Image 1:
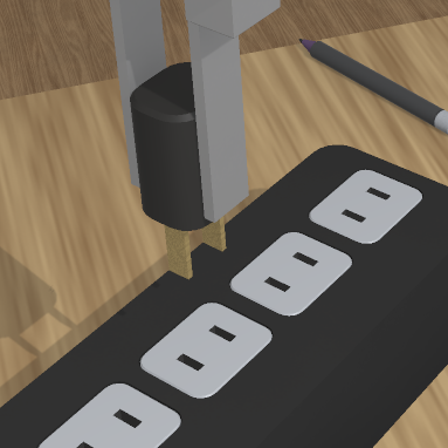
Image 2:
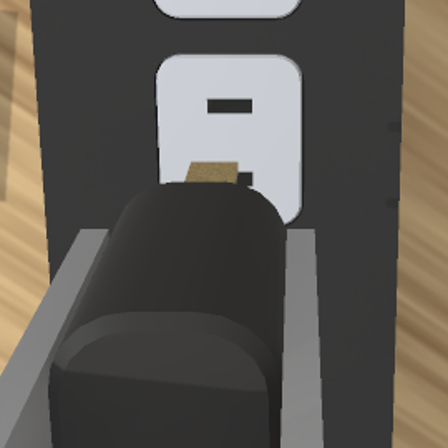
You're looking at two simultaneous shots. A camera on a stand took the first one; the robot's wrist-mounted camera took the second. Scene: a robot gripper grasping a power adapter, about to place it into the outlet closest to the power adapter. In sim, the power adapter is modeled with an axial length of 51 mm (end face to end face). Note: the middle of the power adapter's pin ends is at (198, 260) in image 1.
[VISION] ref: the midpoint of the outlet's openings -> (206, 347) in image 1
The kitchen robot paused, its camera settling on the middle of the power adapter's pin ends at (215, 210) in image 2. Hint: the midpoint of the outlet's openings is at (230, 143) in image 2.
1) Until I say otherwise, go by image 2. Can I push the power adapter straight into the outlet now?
Yes. It's lined up and straight, so slide it straight in.
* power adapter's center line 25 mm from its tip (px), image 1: (190, 179)
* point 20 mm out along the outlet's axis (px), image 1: (201, 288)
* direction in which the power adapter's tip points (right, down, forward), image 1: [0.00, 0.85, 0.53]
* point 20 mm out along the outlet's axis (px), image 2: (220, 186)
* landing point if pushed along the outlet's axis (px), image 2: (231, 142)
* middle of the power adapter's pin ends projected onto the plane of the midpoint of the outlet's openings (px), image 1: (205, 347)
